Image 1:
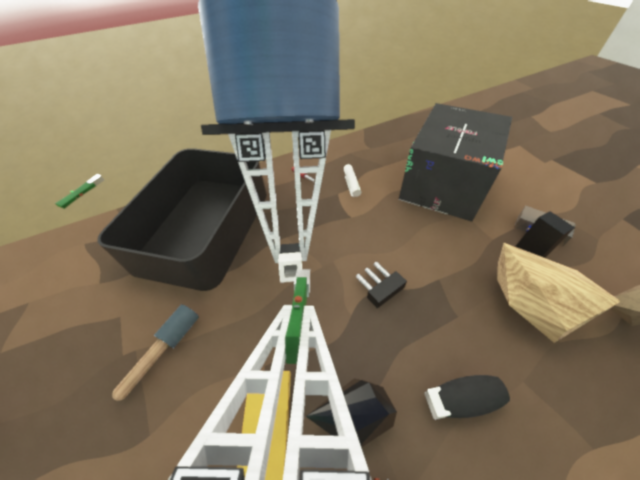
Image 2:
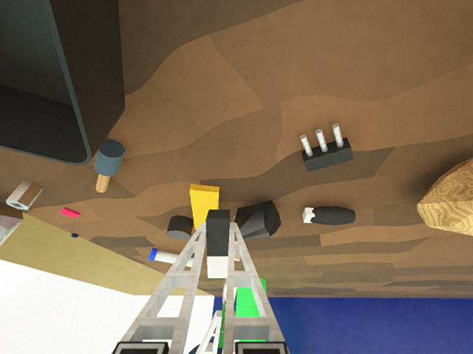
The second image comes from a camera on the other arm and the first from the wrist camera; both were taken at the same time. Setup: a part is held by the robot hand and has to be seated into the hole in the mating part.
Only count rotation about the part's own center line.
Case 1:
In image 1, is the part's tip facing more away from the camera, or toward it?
away
